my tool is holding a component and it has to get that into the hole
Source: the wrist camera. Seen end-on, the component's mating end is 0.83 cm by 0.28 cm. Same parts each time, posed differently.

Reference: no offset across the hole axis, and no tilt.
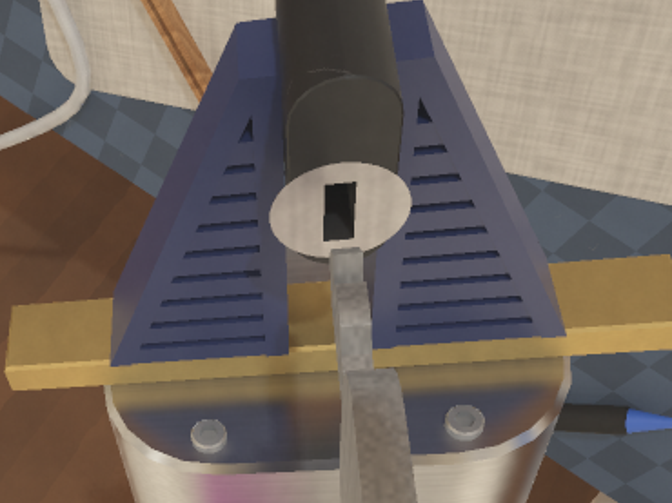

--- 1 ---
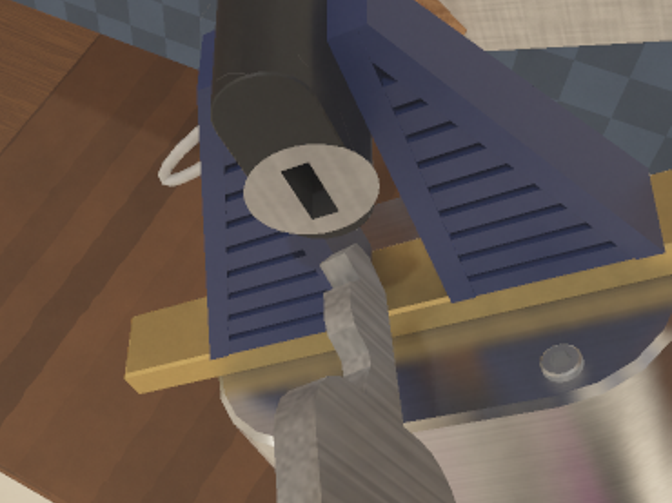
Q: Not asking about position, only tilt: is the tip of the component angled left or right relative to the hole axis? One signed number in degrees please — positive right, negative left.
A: -4
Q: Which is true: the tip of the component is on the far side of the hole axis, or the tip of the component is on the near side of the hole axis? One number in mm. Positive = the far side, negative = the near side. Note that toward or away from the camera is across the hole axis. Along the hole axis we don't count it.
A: -1.7
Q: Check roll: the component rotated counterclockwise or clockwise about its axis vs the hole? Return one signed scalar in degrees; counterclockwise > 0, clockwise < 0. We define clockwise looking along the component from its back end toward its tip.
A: 9
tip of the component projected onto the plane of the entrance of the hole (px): [348, 178]
